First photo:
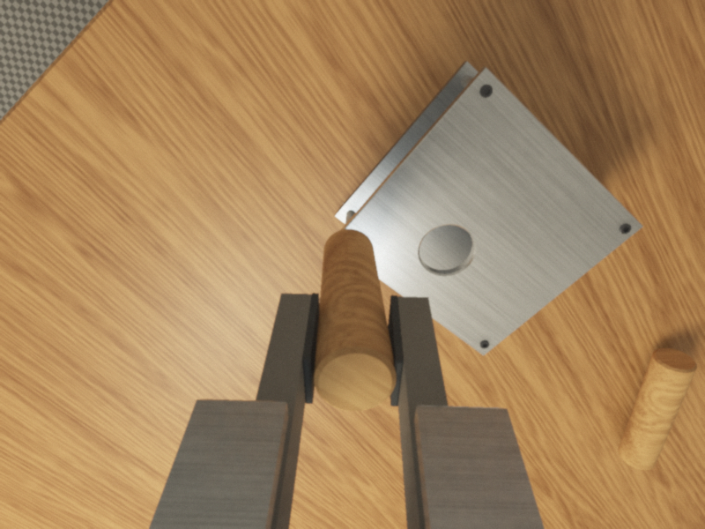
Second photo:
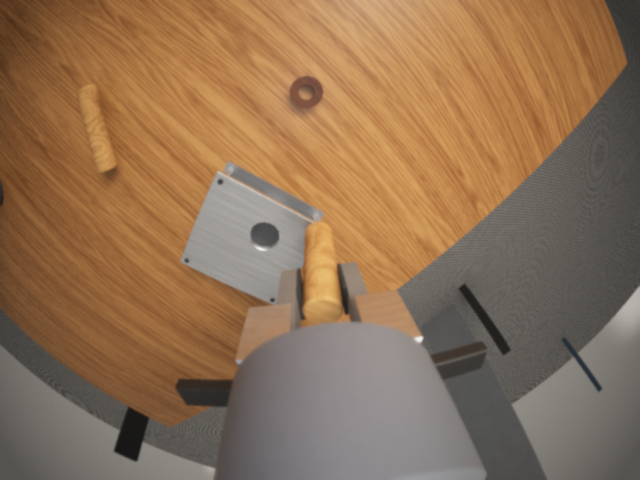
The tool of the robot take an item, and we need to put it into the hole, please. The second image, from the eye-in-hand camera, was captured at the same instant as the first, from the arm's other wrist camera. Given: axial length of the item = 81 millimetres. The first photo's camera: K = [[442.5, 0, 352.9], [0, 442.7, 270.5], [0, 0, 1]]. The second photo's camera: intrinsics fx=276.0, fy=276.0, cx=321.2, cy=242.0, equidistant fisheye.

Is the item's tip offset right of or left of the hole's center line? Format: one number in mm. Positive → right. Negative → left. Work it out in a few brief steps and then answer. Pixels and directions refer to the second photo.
Tip at (318, 233), hole at (264, 236)
Gap along the axis ≈ 4.5 mm
Pushed straight in, it lands at (318, 230)
Its miss has a component of 53.7 px right
Scale that way ≈ 1.31 px/mm
Offset = 53.7 / 1.31 = 41.0 mm
Answer: 41.0
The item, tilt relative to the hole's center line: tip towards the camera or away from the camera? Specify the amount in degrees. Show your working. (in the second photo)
Tip at (318, 233)
50 mm back along its center line: (320, 275)
If it were straight, that would be at (324, 272)
The difference has a component of 2.9 px away from the camera
At about 1.37 px/mm, that's 2.9 / 1.37 = 2.1 mm
Its rear end leans asin(2.1 / 50) = 2° that way, so its tip points towards the camera
Answer: Towards, 2 degrees
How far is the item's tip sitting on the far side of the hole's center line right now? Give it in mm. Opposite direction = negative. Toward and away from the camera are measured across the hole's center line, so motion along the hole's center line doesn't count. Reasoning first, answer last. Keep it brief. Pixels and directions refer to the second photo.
The second photo: tip at (318, 233), hole at (264, 236)
The first photo: tip at (348, 251), hole at (446, 250)
Let g be the gap along the axis, d the offset away from the second photo's camera, and s the offset to the right in the second photo
s ≈ 41.1 mm
In the second photo it looks -10.9 mm out along the axis: 0.48 g + 0.86 d - 0.17 s = -10.9
In the first photo it looks -14.2 mm out along the axis: 0.47 g - 0.72 d - 0.52 s = -14.2
Solving: g = 4.5 mm, d = -7.0 mm
Answer: -7.0
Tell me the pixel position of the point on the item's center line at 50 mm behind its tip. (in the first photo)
(352, 316)
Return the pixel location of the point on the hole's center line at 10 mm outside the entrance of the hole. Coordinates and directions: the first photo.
(451, 261)
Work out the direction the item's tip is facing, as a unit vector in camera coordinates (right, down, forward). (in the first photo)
[-0.03, -0.45, 0.89]
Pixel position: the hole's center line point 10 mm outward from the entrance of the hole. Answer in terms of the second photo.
(263, 243)
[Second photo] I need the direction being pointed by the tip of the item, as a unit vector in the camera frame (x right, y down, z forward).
[-0.04, -0.52, 0.85]
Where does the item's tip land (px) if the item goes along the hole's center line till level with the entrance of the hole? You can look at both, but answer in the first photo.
(349, 246)
